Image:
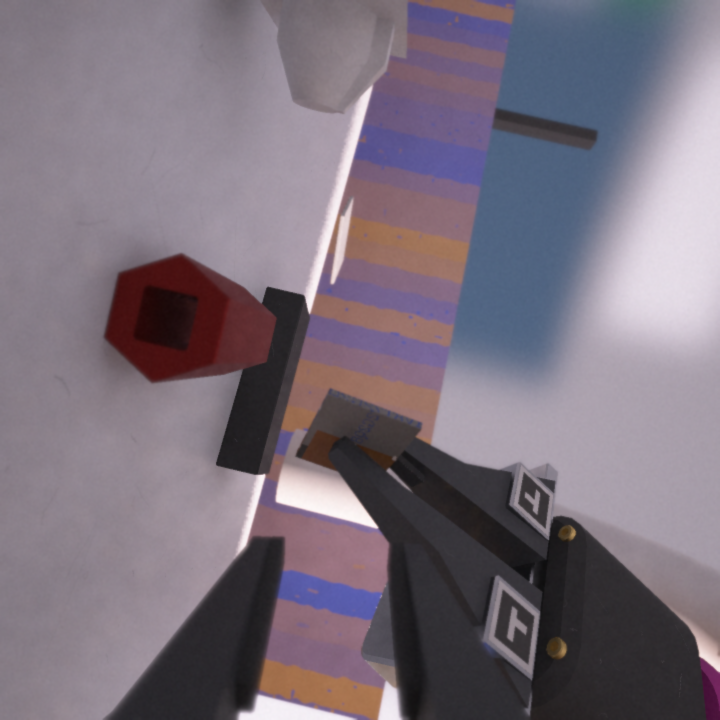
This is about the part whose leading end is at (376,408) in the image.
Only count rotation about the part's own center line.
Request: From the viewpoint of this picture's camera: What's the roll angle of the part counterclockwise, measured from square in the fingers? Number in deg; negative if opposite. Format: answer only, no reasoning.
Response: 12

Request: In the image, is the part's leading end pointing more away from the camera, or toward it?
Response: toward

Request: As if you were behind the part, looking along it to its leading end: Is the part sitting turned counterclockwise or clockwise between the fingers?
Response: clockwise

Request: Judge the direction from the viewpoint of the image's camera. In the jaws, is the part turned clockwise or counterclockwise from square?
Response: counterclockwise
